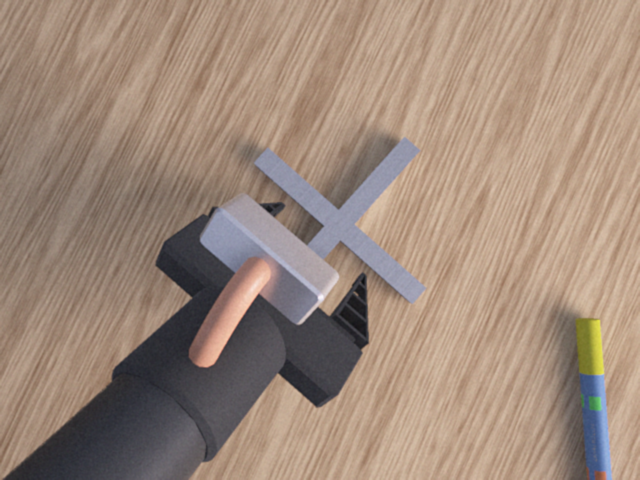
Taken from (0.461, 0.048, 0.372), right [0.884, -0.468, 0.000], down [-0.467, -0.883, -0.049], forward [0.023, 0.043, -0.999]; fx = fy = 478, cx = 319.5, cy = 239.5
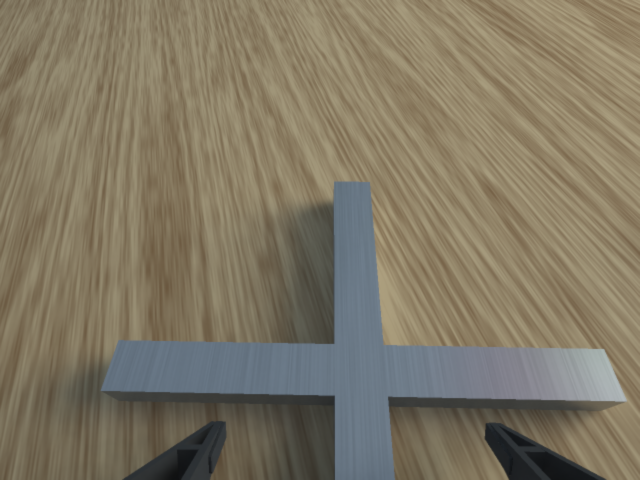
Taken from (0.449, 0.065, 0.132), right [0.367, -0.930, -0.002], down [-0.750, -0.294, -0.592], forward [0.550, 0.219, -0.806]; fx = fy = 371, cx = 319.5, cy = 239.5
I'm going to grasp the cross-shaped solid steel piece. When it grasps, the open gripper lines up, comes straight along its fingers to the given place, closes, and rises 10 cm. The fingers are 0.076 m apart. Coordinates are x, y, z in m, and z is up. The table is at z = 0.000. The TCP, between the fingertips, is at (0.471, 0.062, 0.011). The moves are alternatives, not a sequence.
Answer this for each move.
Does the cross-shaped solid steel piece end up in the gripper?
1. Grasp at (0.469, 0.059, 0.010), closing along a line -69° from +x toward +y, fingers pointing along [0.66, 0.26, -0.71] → Yes
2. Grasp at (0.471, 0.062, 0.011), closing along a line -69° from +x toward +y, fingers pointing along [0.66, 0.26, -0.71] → Yes
